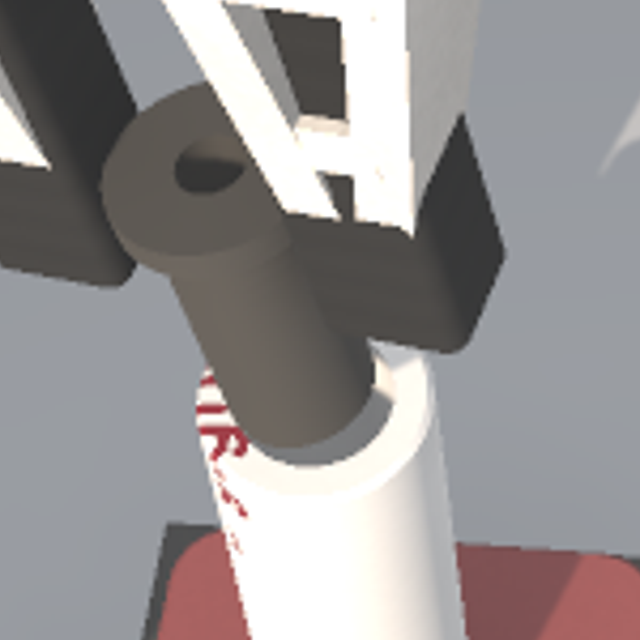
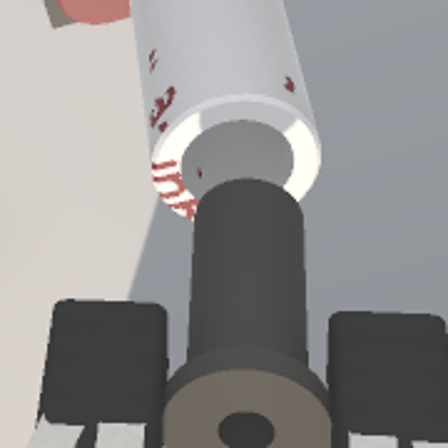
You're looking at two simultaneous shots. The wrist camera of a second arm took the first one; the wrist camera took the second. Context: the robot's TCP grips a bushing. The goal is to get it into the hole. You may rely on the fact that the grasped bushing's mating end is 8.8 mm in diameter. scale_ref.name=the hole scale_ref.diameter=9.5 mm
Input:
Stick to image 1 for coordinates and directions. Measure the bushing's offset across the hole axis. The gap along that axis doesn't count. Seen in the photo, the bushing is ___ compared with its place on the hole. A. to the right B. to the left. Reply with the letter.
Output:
B
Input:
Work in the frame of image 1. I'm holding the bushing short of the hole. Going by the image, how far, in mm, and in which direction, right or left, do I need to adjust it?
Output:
0.6 mm, right
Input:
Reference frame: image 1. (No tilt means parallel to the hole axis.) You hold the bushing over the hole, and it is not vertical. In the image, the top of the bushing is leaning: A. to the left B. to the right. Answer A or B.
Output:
A
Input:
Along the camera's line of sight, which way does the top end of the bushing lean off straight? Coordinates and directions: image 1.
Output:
Away from the camera
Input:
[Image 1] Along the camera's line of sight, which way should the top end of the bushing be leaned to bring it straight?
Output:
Toward the camera
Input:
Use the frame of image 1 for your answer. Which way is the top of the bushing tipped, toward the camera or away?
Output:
away
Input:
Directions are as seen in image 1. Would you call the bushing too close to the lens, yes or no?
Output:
Yes
